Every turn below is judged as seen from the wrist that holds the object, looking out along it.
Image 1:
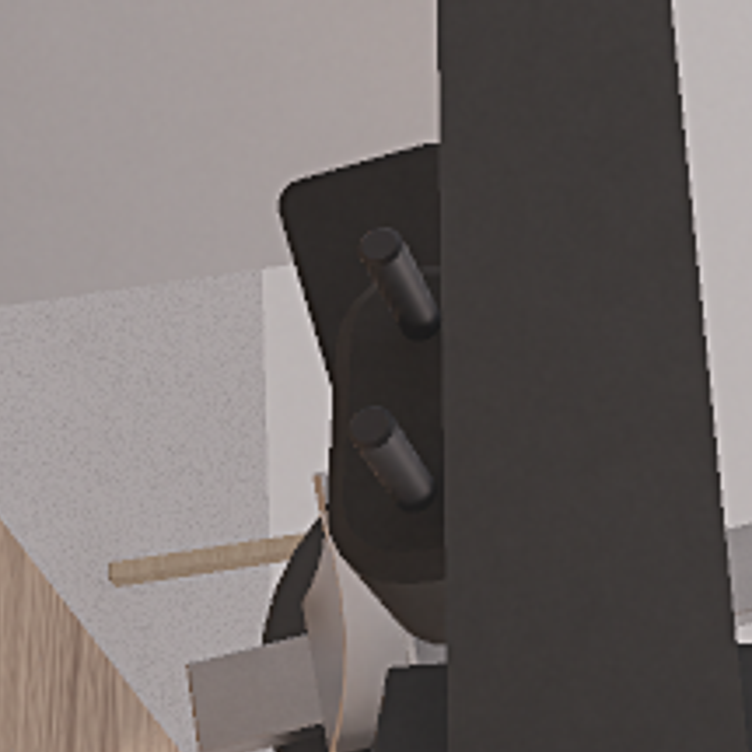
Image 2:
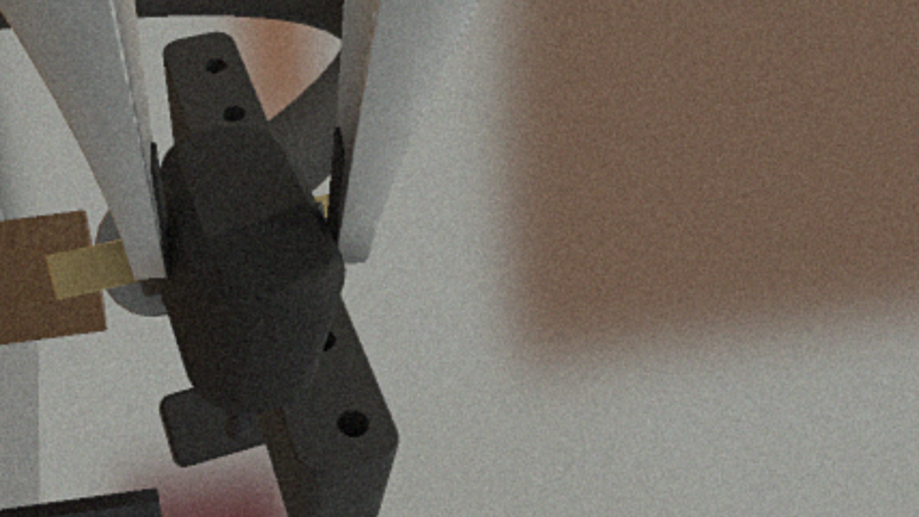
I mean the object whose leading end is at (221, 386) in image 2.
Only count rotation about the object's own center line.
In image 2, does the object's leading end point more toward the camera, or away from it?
Away

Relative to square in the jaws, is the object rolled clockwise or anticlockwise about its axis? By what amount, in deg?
Anticlockwise, 14 deg

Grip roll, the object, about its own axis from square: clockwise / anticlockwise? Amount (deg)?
Anticlockwise, 14 deg

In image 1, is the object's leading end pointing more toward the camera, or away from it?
Toward
